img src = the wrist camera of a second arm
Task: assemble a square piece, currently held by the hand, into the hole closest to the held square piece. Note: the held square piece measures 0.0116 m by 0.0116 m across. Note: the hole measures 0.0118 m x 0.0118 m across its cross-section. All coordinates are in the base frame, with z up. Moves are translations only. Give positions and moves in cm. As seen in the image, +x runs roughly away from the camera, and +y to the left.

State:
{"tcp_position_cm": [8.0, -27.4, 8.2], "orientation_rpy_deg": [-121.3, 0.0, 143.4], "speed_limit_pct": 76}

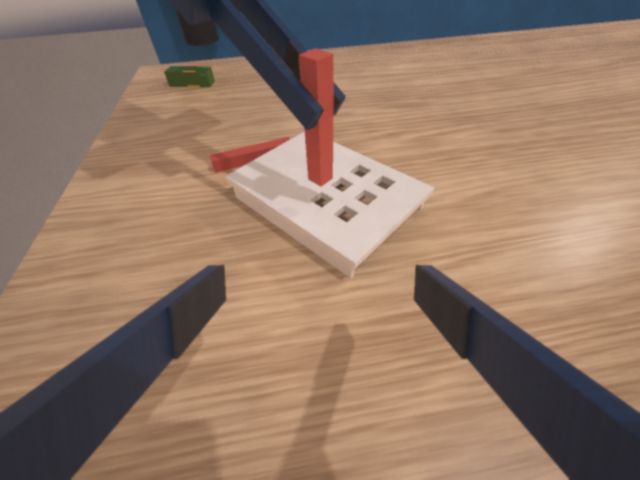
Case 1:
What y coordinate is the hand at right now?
-27.4
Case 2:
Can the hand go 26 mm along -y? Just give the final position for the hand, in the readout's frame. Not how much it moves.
[8.0, -30.0, 8.2]
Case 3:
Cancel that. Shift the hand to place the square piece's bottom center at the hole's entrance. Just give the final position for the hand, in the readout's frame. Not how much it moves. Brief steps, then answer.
Now at [8.0, -27.4, 8.2]
Move by [0.0, 0.0, -1.6]
x: 8.0 + 0.0 = 8.0
y: -27.4 + 0.0 = -27.4
z: 8.2 - 1.6 = 6.6
Answer: [8.0, -27.4, 6.6]
